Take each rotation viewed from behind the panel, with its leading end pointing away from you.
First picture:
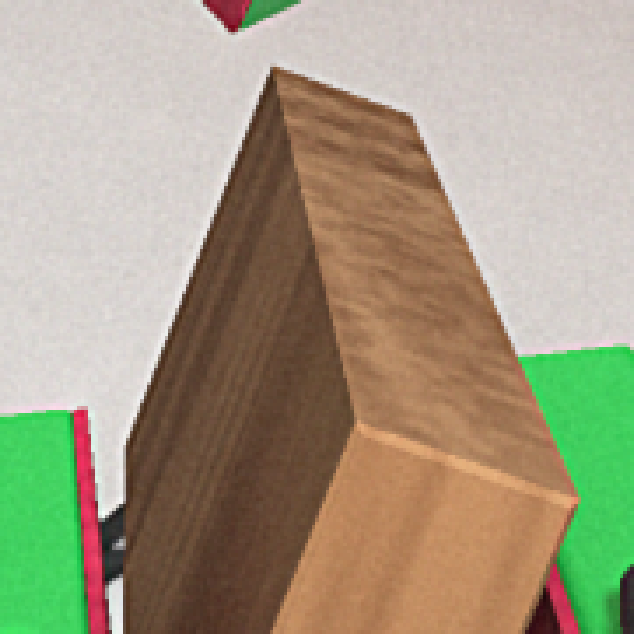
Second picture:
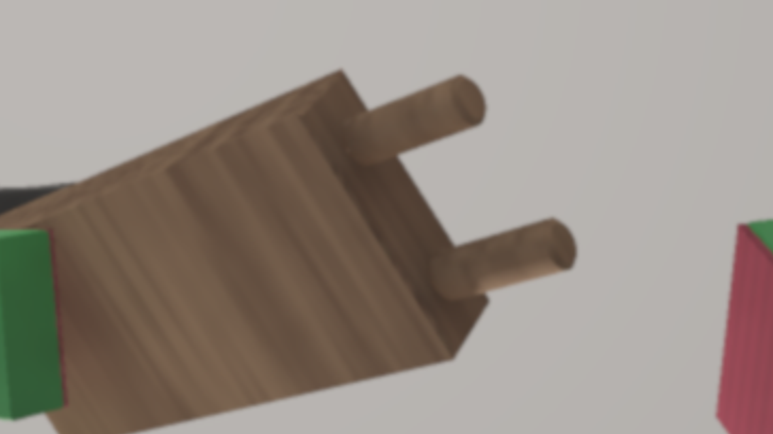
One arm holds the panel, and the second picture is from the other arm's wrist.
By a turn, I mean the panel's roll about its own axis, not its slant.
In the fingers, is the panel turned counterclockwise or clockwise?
Clockwise
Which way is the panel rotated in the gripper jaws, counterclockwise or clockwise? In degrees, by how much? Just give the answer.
Clockwise, 26°
